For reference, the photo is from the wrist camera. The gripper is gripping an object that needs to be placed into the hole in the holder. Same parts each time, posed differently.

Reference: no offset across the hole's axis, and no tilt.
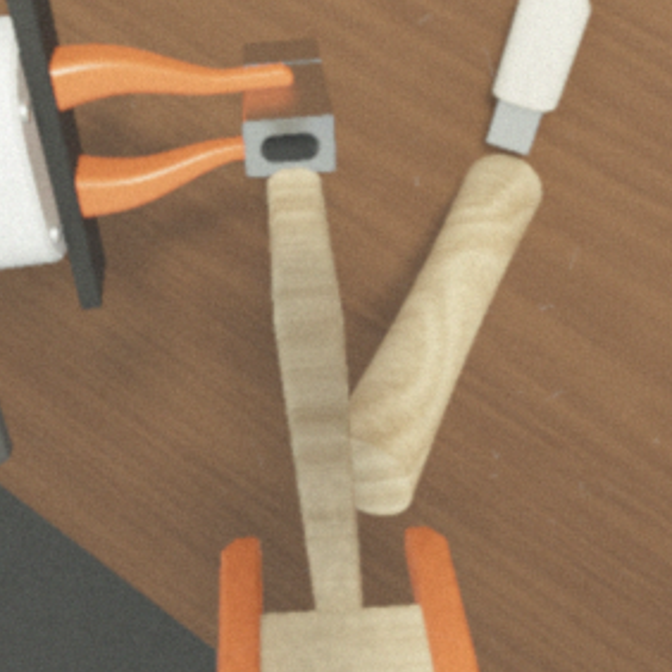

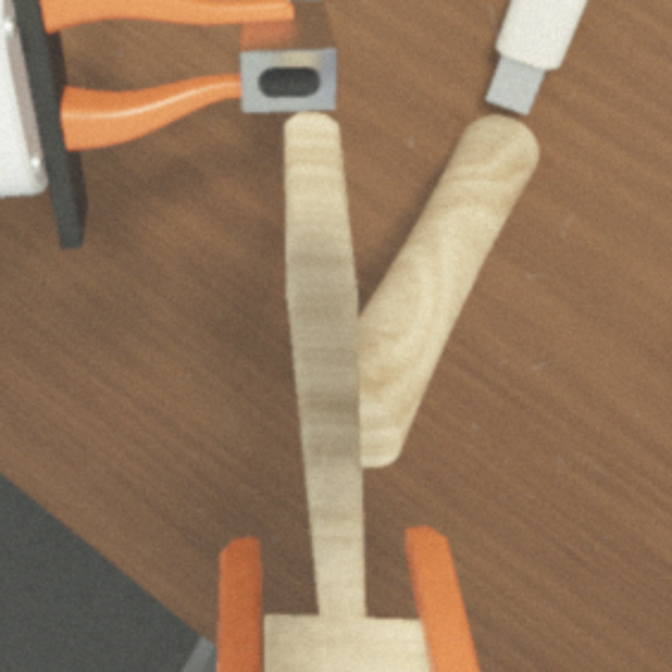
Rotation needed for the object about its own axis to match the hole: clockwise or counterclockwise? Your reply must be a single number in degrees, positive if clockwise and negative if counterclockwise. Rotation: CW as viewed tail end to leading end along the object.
-4.8
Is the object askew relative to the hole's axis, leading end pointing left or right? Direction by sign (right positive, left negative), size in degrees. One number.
+2.9
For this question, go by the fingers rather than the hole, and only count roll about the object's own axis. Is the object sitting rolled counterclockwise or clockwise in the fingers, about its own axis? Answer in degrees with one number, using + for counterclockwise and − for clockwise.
-7.6
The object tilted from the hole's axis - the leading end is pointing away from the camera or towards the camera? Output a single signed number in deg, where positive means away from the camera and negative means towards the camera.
-7.1
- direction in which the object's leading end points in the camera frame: [0.02, -0.64, 0.77]

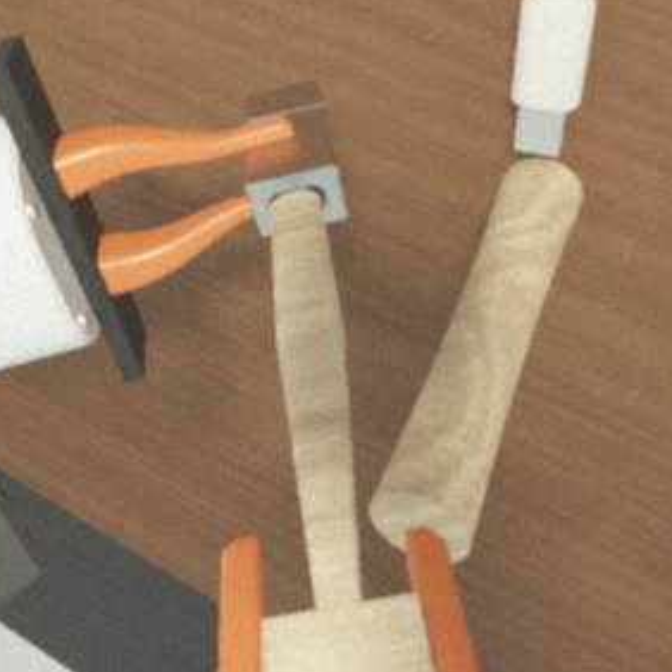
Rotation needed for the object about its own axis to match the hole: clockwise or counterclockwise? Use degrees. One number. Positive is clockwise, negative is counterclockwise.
-0.1
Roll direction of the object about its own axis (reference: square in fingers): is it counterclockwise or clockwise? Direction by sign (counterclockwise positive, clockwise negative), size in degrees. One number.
+10.1
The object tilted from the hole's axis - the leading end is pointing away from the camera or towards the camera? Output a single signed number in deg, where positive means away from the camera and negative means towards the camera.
+2.9
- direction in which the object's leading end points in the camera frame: [-0.01, -0.46, 0.89]

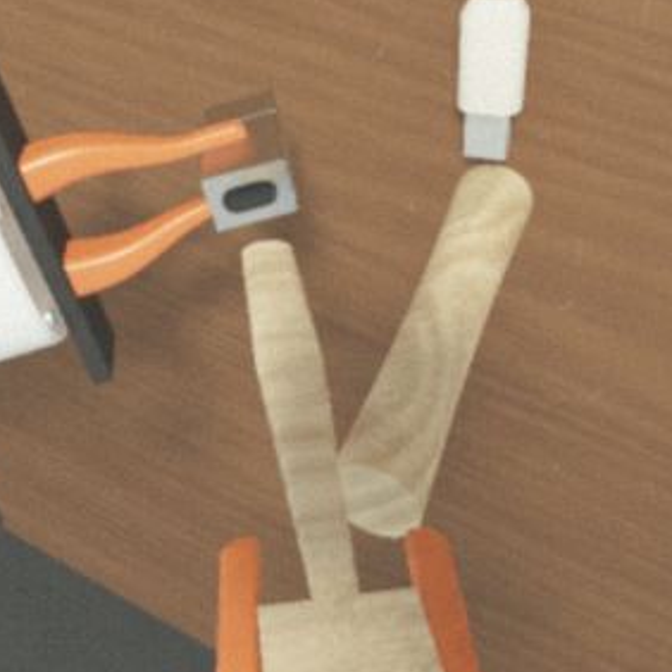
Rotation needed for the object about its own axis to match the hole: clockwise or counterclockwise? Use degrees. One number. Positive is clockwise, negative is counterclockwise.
-11.1
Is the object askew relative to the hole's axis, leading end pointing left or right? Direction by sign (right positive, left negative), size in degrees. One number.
-2.3
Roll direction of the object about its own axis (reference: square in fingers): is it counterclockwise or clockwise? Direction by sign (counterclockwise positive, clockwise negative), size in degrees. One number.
+0.4
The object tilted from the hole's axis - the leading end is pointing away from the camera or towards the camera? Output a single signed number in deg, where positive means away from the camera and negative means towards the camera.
+6.6
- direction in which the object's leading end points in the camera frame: [-0.07, -0.33, 0.94]

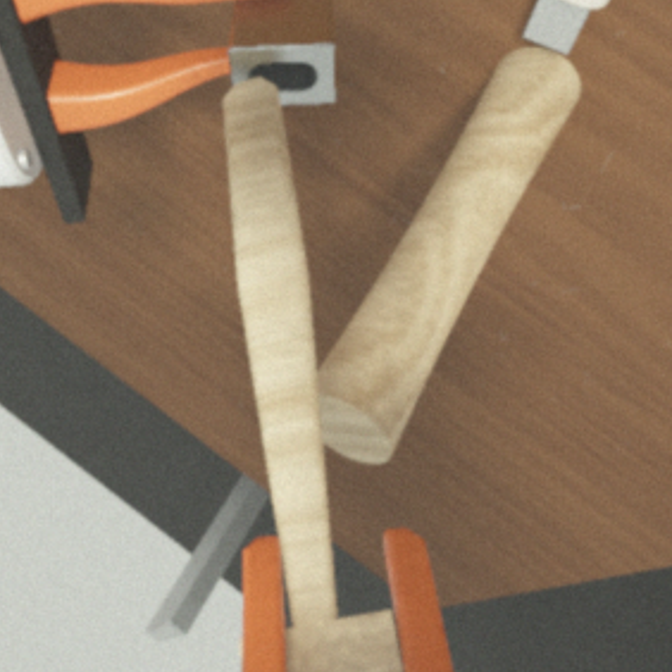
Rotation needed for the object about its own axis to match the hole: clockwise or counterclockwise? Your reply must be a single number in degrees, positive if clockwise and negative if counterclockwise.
+11.0
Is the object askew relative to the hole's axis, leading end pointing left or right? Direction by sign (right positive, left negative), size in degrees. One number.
-7.4
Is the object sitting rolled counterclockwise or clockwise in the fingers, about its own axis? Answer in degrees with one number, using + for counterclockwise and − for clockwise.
+11.6
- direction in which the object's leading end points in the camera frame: [-0.08, -0.71, 0.70]

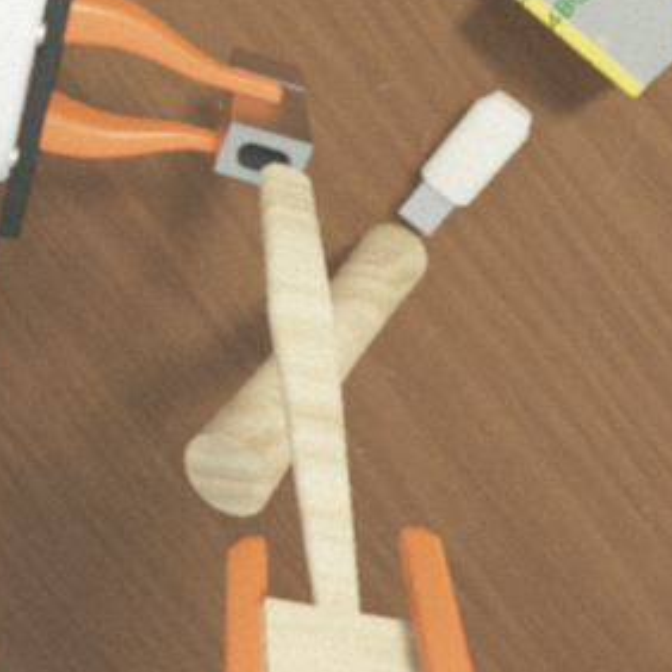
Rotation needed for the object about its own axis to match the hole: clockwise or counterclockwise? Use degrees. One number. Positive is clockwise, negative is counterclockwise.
+0.6
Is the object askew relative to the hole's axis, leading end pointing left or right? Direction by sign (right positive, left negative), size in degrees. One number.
-1.0
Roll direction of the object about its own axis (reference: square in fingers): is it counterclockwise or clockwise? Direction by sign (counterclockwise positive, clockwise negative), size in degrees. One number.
-23.0
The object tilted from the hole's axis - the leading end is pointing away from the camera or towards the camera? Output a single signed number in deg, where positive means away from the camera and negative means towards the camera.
-0.5
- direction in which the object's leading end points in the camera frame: [-0.03, -0.52, 0.86]

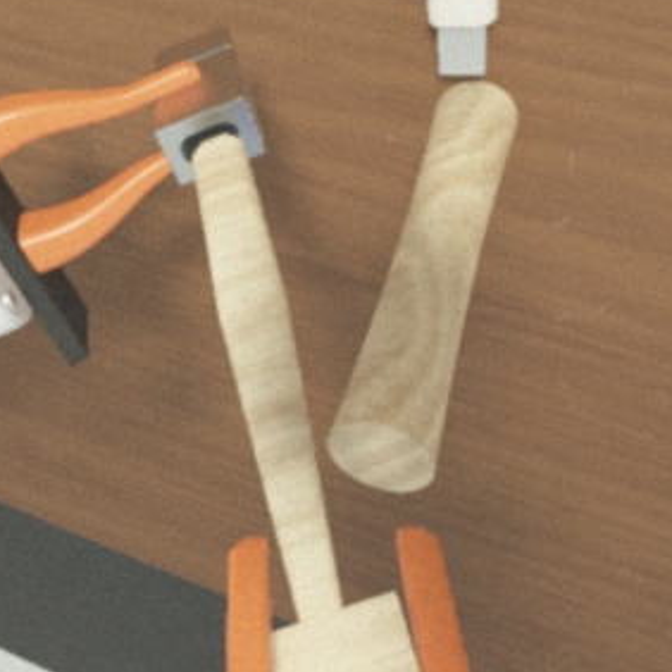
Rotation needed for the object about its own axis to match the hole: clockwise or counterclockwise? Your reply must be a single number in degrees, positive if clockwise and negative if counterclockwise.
-0.5
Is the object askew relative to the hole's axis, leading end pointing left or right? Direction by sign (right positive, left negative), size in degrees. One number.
-2.3
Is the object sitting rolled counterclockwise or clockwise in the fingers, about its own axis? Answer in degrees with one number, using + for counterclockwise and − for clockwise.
+15.0
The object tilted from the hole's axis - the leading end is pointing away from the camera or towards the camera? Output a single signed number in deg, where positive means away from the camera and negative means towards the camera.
-7.0
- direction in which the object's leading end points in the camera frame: [-0.16, -0.58, 0.80]
